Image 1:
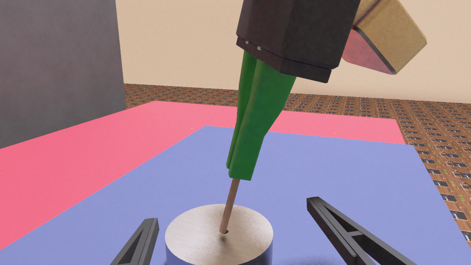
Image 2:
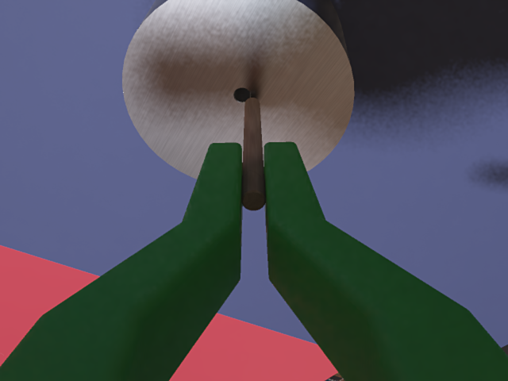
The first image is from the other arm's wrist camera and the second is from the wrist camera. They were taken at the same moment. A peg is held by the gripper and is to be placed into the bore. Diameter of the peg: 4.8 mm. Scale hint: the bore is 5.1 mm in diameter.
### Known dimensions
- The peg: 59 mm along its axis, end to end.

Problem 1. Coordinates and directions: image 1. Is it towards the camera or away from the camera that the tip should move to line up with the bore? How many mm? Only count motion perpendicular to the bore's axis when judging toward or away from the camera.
3 mm away
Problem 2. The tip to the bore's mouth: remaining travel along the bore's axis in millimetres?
2 mm
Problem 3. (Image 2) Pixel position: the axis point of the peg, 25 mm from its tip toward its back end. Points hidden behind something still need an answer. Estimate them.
(252, 135)
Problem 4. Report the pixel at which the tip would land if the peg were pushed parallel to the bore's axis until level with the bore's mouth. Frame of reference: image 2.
(252, 100)
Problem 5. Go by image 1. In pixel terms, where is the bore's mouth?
(224, 231)
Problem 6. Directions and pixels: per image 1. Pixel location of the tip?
(222, 231)
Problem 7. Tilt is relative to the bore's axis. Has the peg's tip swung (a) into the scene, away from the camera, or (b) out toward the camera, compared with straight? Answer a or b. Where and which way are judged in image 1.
a
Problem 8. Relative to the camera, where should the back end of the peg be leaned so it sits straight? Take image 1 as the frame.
Away from the camera
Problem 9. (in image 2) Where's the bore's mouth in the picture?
(242, 95)
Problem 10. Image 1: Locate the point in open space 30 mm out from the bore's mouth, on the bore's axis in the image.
(223, 191)
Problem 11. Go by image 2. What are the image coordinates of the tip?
(252, 104)
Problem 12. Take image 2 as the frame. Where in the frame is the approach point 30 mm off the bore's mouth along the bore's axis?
(233, 154)
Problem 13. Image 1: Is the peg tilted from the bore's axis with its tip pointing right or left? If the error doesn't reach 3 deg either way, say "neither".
left
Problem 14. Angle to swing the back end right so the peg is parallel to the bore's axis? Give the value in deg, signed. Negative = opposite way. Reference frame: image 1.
-13.6
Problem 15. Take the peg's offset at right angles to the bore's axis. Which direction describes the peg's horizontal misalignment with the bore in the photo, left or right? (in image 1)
Left
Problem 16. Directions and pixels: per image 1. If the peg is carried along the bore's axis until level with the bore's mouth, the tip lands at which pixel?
(222, 234)
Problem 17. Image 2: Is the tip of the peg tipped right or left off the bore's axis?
left
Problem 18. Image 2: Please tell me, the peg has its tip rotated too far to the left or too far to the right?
Too far to the left.
